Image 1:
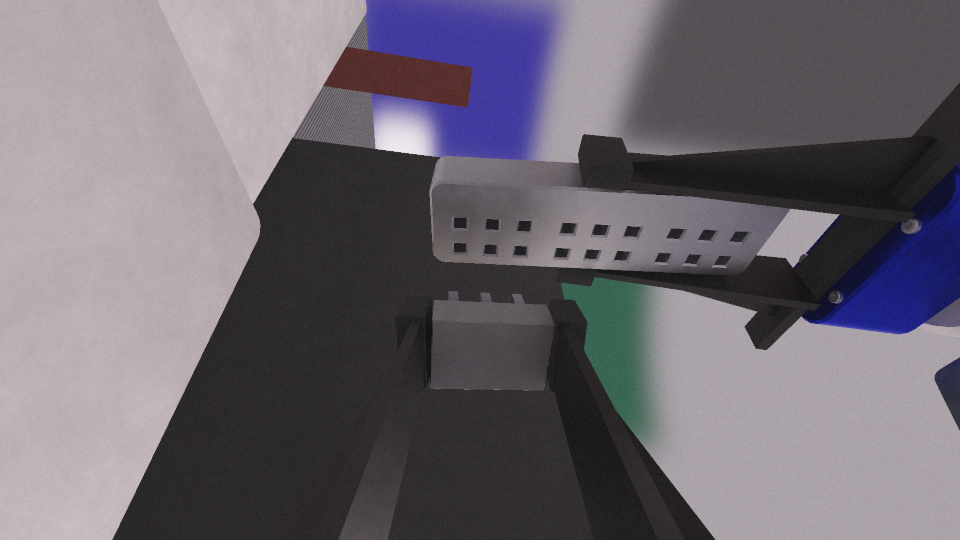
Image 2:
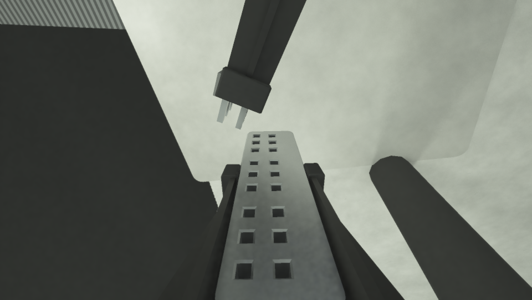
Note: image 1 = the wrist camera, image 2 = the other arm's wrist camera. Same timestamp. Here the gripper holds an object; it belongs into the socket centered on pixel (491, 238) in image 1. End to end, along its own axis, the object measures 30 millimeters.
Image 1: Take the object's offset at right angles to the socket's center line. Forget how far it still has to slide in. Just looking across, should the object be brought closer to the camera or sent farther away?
closer
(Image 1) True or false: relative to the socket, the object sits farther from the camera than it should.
True
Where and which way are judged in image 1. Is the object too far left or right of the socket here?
left
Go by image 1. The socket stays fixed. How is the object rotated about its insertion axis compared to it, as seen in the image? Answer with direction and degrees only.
clockwise 3 degrees
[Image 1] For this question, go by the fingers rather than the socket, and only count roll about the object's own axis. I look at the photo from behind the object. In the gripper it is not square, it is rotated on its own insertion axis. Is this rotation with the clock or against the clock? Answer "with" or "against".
with
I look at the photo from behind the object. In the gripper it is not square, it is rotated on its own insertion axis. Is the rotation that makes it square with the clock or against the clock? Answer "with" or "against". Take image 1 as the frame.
against
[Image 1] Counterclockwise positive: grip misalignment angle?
-4°
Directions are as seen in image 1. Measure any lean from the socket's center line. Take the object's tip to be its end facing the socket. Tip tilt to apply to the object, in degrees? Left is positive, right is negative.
-6°
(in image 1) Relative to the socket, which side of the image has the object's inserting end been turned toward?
Left
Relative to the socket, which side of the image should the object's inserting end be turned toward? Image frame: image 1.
Right
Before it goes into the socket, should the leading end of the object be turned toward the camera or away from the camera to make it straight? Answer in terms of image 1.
toward
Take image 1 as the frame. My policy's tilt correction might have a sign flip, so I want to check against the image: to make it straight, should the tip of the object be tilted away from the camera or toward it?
The tip should be tilted toward the camera.
